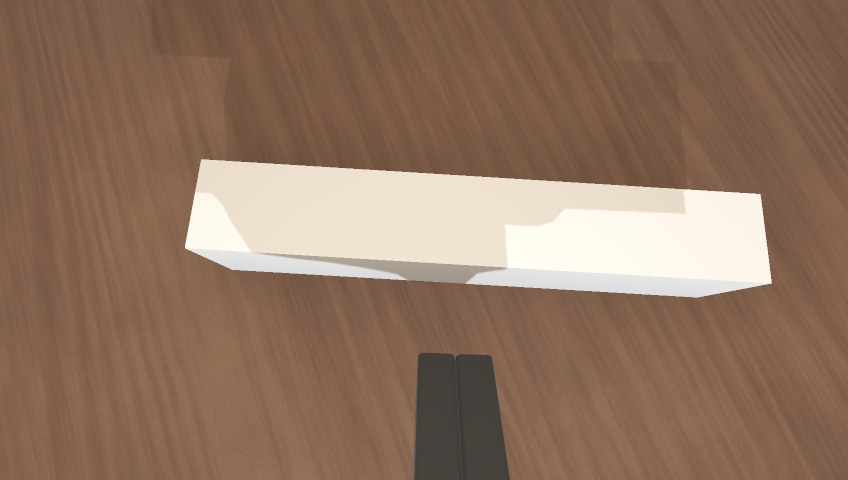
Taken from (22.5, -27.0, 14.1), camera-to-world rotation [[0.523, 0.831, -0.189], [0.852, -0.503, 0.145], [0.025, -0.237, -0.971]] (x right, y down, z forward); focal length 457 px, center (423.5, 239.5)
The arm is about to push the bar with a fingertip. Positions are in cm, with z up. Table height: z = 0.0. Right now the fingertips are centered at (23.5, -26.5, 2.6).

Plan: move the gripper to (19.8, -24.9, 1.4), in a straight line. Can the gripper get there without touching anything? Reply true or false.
false

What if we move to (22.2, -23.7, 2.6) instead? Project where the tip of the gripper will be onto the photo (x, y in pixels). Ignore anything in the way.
(515, 272)
